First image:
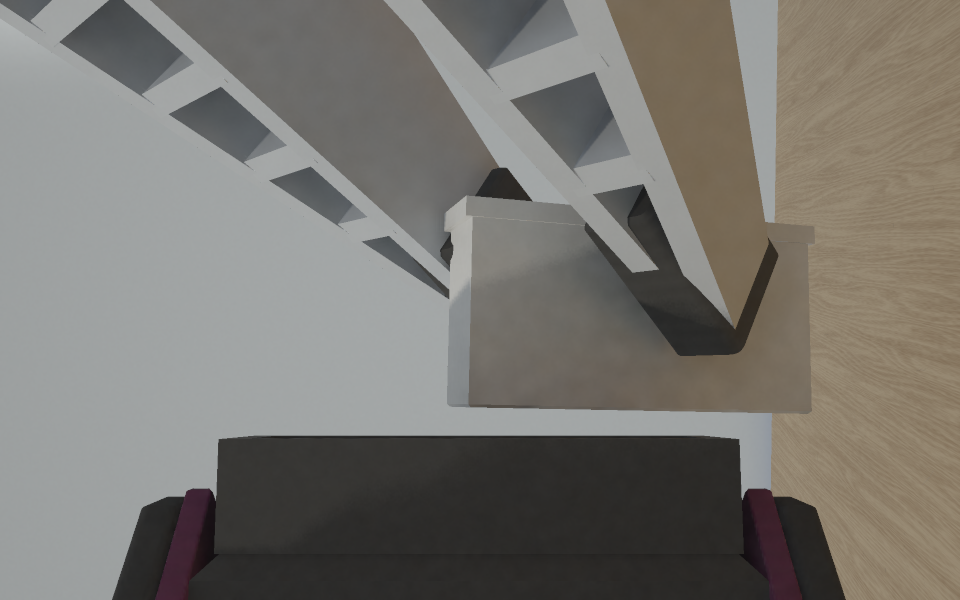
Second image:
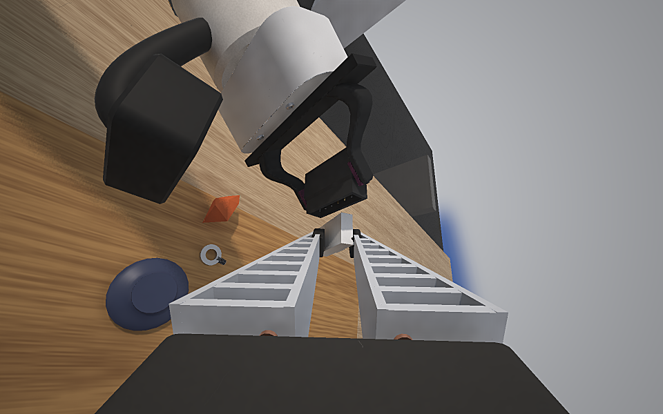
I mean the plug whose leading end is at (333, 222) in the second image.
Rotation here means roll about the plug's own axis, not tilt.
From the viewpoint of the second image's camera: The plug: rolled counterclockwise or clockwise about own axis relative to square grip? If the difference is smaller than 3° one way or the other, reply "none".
Clockwise
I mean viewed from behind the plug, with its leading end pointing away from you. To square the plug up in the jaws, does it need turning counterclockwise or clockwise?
Counterclockwise
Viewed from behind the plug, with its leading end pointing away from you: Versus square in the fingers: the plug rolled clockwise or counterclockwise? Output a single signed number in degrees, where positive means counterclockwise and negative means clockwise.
-27
